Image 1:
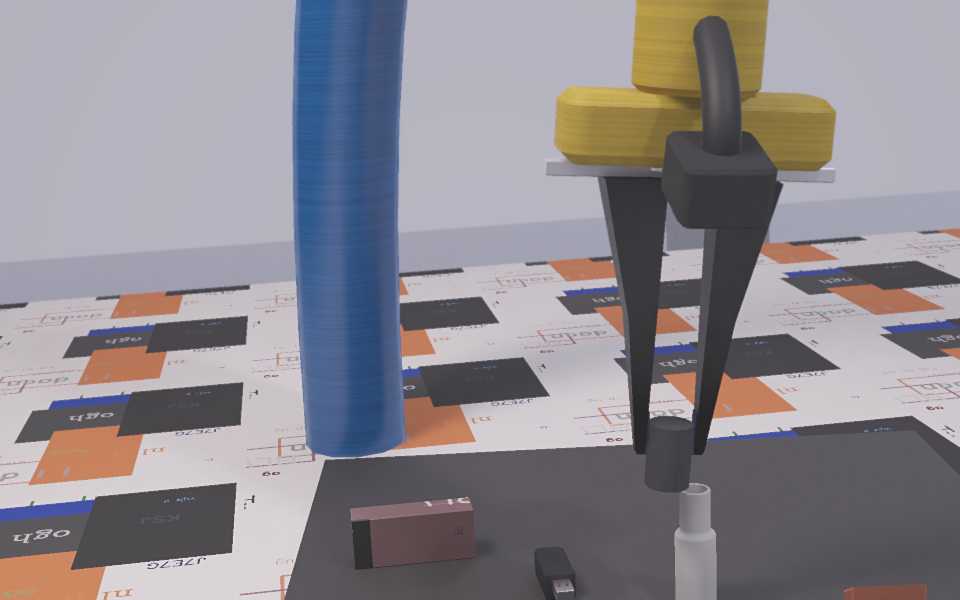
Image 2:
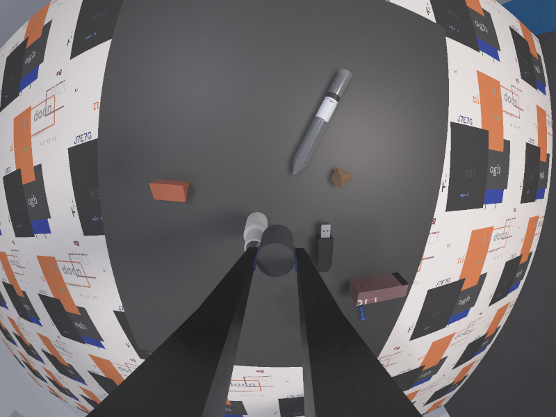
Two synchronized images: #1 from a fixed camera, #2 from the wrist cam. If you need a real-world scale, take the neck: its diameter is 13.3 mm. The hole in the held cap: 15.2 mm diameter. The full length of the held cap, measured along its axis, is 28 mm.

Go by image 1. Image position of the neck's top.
x=694, y=488
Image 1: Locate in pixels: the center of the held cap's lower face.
x=666, y=484
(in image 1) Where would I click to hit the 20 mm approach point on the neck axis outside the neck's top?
x=694, y=445
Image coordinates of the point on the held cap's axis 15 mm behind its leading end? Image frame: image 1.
x=669, y=451
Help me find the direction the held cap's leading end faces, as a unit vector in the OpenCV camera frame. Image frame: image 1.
[-0.04, 0.97, 0.23]
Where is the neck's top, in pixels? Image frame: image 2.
x=254, y=248
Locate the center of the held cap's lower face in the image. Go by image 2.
x=277, y=239
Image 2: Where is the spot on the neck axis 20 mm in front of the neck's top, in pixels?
x=253, y=263
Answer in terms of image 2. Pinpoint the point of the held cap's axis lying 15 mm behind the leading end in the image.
x=276, y=249
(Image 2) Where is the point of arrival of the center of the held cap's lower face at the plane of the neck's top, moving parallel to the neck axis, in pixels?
x=276, y=235
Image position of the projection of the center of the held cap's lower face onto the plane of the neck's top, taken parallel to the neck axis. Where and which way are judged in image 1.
x=666, y=499
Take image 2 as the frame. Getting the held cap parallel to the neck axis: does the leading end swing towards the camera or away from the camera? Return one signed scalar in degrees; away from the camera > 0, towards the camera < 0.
-1
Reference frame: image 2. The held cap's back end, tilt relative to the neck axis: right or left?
Left
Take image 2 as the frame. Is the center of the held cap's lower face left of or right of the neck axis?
Right
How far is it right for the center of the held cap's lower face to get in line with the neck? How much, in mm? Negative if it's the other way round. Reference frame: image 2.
-14.4
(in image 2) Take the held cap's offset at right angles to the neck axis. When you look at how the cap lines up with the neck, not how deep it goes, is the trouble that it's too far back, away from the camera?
No
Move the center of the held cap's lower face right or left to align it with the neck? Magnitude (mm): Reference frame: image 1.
12.0 mm right
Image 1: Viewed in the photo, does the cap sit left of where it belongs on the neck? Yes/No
Yes
